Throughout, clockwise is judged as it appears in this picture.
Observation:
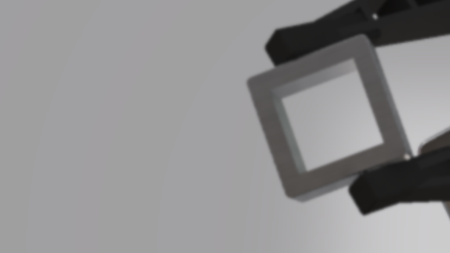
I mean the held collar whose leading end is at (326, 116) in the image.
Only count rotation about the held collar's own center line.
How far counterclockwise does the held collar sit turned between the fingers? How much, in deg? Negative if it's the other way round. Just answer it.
-11
